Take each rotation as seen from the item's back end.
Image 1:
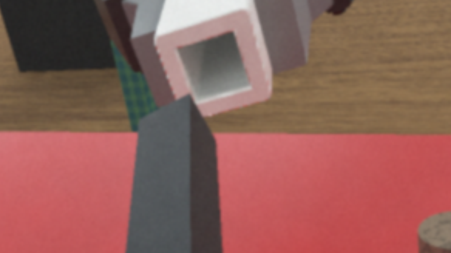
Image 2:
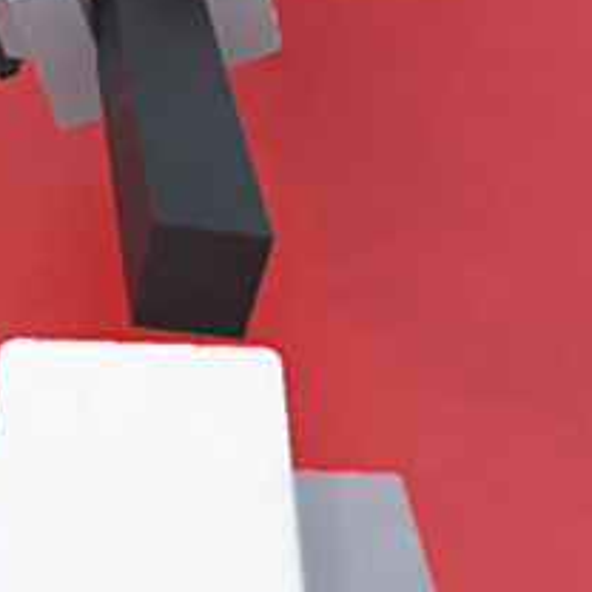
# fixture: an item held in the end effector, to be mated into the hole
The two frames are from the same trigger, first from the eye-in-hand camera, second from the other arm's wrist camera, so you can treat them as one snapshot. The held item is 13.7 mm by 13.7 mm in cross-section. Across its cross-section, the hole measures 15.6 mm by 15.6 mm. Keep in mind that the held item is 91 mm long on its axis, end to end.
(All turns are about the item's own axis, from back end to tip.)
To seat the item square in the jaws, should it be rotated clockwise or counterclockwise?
clockwise

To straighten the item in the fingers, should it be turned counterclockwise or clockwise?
clockwise
